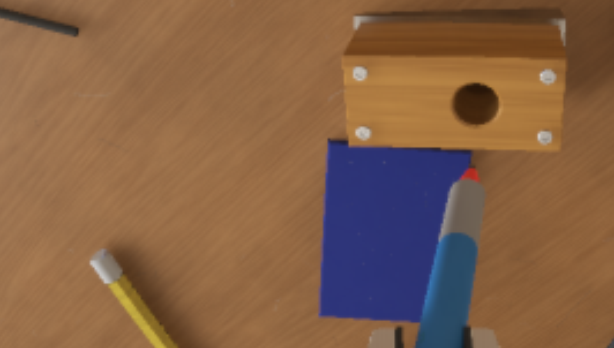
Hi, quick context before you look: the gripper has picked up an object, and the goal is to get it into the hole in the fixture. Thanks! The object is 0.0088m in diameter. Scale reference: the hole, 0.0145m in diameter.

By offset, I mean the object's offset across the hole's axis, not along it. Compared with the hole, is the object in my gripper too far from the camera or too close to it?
It's too close to the camera.
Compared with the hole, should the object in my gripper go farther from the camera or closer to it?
It should go farther from the camera.
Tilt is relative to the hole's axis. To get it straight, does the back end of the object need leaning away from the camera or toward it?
Away from the camera
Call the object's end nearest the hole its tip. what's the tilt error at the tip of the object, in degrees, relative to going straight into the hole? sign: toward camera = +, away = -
-1.6°
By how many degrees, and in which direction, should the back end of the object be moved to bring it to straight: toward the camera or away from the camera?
1.6°, away from the camera
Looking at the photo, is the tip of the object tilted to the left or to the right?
To the right.
